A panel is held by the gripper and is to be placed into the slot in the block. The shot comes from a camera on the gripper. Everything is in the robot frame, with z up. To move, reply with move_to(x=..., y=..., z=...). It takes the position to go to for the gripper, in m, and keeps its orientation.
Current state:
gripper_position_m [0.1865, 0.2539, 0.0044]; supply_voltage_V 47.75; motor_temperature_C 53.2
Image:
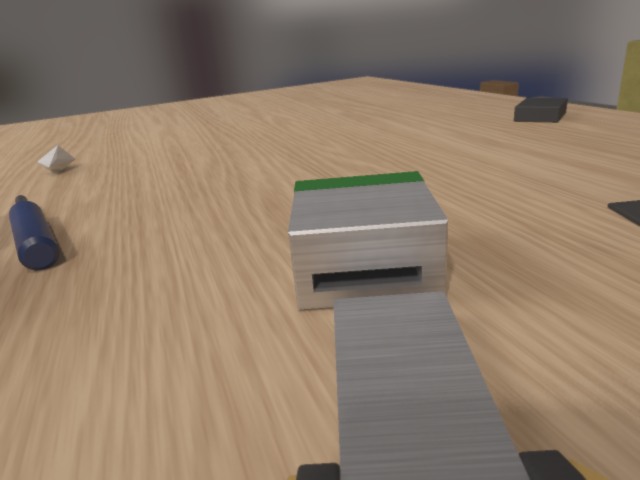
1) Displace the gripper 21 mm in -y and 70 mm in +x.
move_to(x=0.2565, y=0.2329, z=0.0044)
